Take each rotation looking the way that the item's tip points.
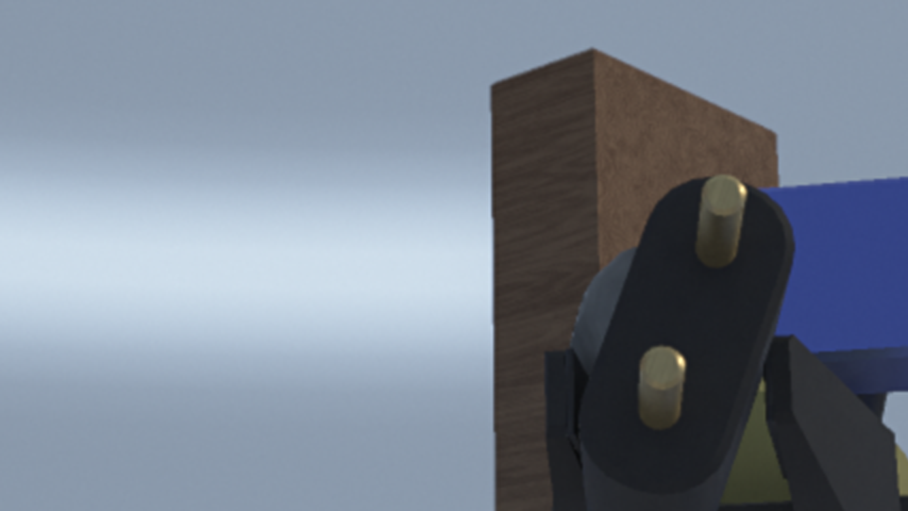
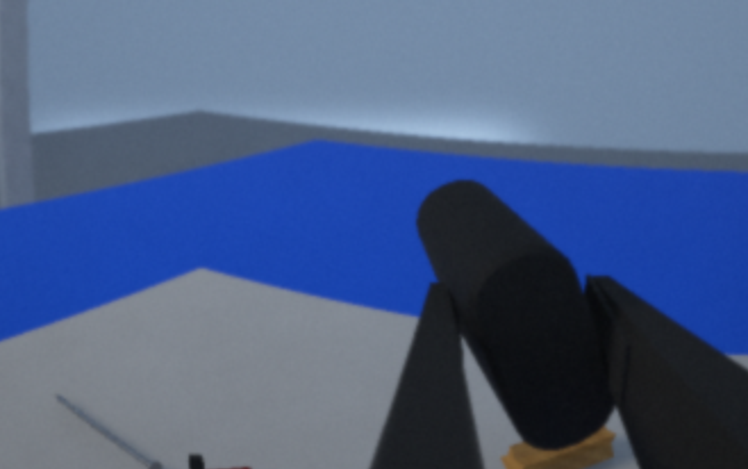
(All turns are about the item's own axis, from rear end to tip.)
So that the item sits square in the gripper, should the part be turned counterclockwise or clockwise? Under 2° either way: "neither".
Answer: Clockwise

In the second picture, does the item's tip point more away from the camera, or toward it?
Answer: Away

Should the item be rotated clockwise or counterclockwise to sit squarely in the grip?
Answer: Clockwise
